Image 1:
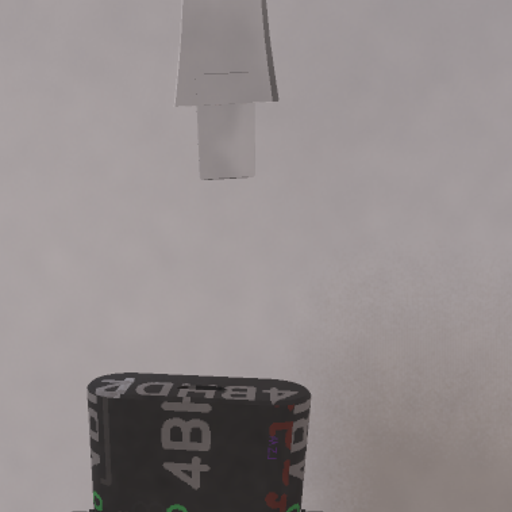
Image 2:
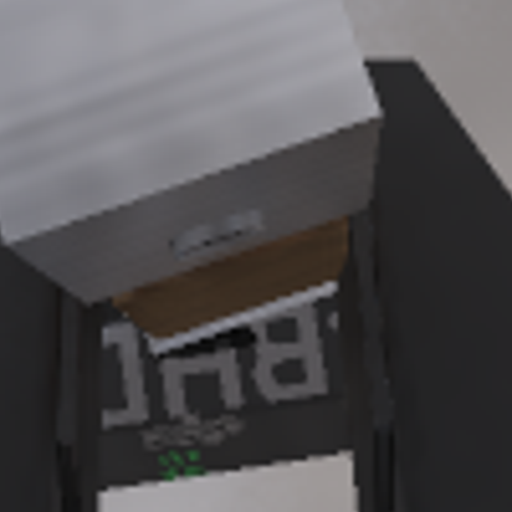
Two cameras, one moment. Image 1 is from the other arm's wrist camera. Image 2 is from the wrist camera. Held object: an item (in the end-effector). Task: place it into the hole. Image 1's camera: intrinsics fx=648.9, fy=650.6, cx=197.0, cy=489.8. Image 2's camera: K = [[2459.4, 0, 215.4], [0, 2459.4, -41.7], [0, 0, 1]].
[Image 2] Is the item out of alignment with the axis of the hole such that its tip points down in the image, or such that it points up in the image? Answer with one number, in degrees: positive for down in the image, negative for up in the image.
-6

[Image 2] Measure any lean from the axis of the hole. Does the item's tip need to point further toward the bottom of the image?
Yes

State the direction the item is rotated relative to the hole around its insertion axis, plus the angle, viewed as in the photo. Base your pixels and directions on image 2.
counterclockwise, 10°

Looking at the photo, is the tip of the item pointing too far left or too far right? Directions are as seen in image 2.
It's pointing too far right.

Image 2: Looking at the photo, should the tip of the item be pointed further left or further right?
It should be pointed further left.

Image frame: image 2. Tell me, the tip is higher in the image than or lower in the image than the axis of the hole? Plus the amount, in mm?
lower, 1.5 mm
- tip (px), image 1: (226,178)
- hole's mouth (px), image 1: (202,387)
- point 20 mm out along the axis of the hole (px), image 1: (205,235)
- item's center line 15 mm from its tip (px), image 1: (223,26)
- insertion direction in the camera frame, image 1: [-0.02, 0.91, 0.42]
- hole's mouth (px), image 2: (204,338)
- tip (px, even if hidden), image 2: (249,289)
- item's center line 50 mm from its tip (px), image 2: (205,183)
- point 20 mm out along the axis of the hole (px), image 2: (200,283)
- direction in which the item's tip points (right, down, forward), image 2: [0.05, 0.21, 0.98]
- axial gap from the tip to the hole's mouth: 26.7 mm
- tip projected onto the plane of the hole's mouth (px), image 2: (247,361)
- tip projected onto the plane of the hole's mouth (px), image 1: (220,392)

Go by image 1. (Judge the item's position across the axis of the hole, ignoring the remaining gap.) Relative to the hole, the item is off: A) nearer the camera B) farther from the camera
A

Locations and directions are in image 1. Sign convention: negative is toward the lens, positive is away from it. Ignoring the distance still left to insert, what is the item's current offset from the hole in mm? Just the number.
-2.2
